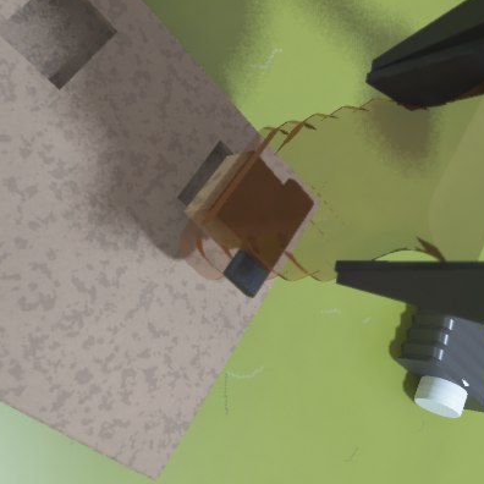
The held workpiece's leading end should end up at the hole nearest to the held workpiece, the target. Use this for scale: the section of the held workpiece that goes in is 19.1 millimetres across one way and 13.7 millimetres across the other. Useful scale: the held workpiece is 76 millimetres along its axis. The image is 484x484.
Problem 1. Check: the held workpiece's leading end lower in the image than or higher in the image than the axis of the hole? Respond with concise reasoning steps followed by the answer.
Tip at (222, 203), hole at (220, 188)
Gap along the axis ≈ 6.1 mm
Pushed straight in, it lands at (209, 205)
Its miss has a component of 14.8 px toward the bottom of the picture
Scale that way ≈ 3.89 px/mm
Offset = 14.8 / 3.89 = 3.8 mm
Answer: lower
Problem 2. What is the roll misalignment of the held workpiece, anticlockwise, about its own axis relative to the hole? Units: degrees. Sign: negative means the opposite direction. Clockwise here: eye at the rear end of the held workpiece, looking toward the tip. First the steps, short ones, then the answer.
Across its tip, its midline runs from (204, 184) to (239, 220)
Matched to the hole, that would run from (204, 185) to (240, 219)
So it's rolled about 2° clockwise
Answer: -2
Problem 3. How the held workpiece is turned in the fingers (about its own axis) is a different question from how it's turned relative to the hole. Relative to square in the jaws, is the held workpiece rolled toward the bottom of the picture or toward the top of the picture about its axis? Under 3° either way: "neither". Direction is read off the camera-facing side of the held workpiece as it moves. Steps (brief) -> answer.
Across its tip, its midline runs from (204, 184) to (239, 220)
Square in the fingers, that would run from (200, 195) to (244, 210)
So it's rolled about 27° toward the top of the picture
Answer: up
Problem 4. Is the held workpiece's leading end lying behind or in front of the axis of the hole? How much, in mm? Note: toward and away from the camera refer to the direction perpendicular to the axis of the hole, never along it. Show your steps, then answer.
Tip at (222, 203), hole at (220, 188)
Gap along the axis ≈ 6.1 mm
Pushed straight in, it lands at (209, 205)
Its miss has a component of 13.9 px toward the viewer
Scale that way ≈ 3.3 px/mm
Offset = 13.9 / 3.3 = 4.2 mm
Answer: in front, 4.2 mm
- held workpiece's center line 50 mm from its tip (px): (368, 182)
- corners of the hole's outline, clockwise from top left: (220, 139), (258, 179), (219, 236), (176, 197)
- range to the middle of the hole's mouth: 16.2 cm
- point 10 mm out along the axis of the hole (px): (242, 184)
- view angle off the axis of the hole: 34°
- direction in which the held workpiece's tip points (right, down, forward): [-0.75, 0.01, 0.67]
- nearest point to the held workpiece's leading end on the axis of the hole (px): (233, 185)
